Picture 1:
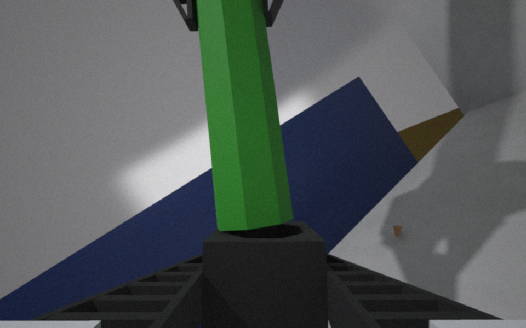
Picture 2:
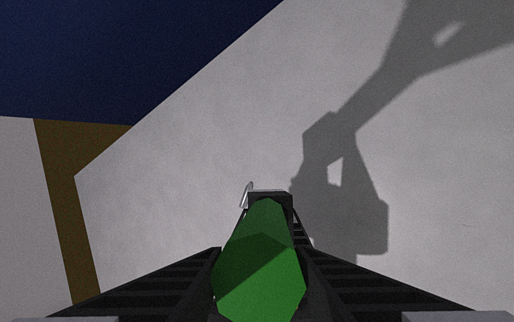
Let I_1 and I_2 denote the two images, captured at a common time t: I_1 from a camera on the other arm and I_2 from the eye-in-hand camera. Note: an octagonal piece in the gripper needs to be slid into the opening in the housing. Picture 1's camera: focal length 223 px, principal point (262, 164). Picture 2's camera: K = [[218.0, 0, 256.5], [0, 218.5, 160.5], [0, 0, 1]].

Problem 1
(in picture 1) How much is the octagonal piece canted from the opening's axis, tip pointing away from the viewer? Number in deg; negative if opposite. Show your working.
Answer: If it were straight, the octagonal piece would be seen about 81° from end-on
It's seen about 83° from end-on
Its tail end leans 83 - 81 = 2° away from the viewer, so its tip points toward the viewer
So: -2
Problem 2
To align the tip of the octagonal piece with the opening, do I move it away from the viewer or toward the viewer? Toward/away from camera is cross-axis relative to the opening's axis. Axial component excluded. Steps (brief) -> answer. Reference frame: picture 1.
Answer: Picture 1: tip at (254, 223), opening at (264, 229)
Picture 2: tip at (266, 216), opening at (270, 218)
Let g be the gap along the axis, d the offset away from picture 1's camera, and s the offset to the right in picture 1
s ≈ -3.5 mm
In picture 1 it looks 2.3 mm out along the axis: 0.98 g + 0.19 d = 2.3
In picture 2 it looks -2.7 mm out along the axis: 0.25 g - 0.88 d + 0.39 s = -2.7
Solving: g = 1.9 mm, d = 2.1 mm
So: toward
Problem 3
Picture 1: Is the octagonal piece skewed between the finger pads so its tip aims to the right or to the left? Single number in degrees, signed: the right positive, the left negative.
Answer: 4
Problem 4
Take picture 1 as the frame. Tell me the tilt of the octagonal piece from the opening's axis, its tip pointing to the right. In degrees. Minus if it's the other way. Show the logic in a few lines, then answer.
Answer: Tip at (254, 223)
50 mm back along its center line: (239, 97)
If it were straight, that would be at (254, 94)
The difference has a component of 14.9 px to the left
At about 2.5 px/mm, that's 14.9 / 2.5 = 6.0 mm
Its tail end leans asin(6.0 / 50) = 7° that way, so its tip points to the right
So: 7
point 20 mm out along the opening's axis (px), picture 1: (263, 174)
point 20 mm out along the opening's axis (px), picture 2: (274, 225)
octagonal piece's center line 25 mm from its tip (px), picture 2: (265, 223)
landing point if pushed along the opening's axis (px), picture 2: (266, 215)
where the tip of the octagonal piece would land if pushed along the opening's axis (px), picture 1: (254, 228)
